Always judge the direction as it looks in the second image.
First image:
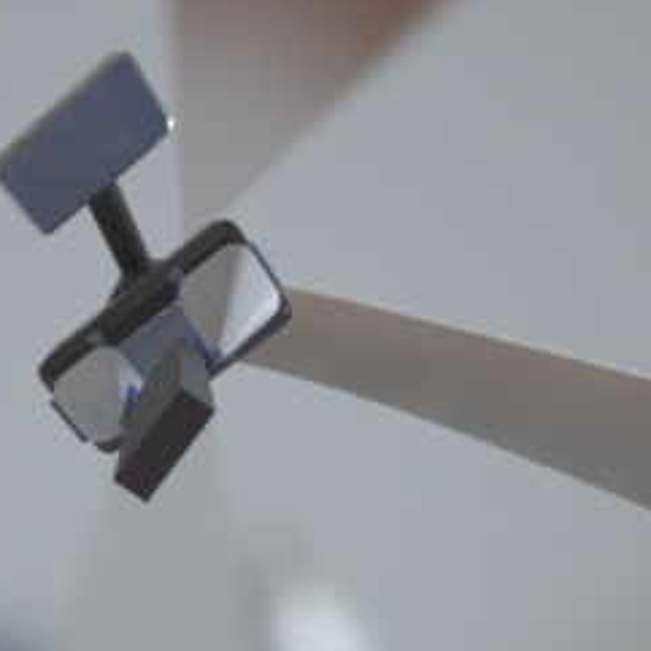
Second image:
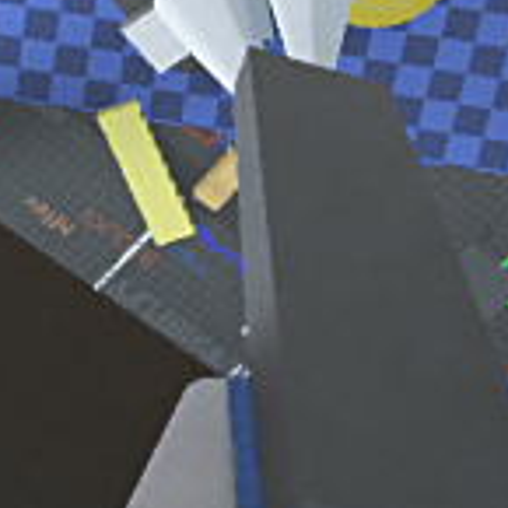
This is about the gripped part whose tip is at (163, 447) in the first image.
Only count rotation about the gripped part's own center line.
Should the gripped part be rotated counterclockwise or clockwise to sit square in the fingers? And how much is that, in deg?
Counterclockwise, 17 degrees

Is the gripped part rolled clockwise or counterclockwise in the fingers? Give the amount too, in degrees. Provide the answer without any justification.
Clockwise, 17 degrees

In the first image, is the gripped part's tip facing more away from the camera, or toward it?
Toward

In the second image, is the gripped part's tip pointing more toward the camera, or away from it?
Away
